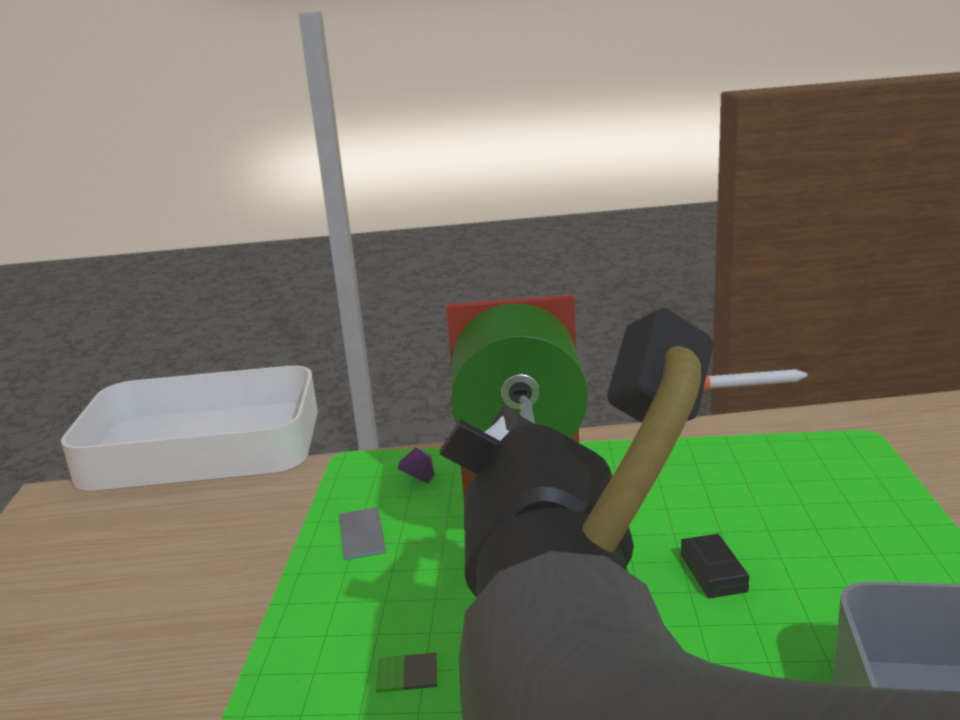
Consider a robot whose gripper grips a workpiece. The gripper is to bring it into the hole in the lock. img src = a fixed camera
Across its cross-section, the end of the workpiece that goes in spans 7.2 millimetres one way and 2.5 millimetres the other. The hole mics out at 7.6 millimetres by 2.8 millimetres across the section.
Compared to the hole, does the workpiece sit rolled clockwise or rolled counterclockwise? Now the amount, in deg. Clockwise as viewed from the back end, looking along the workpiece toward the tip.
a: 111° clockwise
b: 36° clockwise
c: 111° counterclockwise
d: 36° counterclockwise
b

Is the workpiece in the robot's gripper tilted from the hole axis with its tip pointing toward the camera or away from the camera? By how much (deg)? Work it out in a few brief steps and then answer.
Tip at [524, 398]
30 mm back along its center line: [527, 422]
If it were straight, that would be at [527, 422]
The difference has a component of 0.0 px away from the camera
At about 1.73 px/mm, that's 0.0 / 1.73 = 0.0 mm
Its back end leans asin(0.0 / 30) = 0° that way
Answer: 0°
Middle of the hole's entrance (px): [520, 392]
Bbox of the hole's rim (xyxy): [513, 390, 527, 395]
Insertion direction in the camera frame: [-0.02, -0.38, 0.93]
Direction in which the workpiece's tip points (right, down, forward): [-0.02, -0.38, 0.93]
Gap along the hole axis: 7.1 mm
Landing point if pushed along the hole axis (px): [523, 392]
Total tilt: 0°
